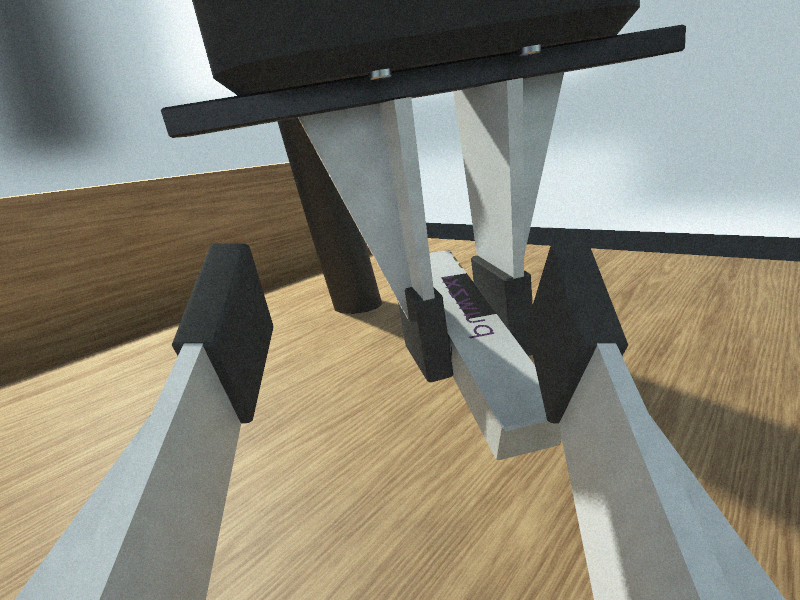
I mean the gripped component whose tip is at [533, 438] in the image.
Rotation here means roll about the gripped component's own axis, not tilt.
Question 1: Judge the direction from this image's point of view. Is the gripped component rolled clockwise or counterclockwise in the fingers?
clockwise

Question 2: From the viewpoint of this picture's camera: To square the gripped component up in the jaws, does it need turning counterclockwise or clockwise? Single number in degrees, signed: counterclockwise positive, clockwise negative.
5
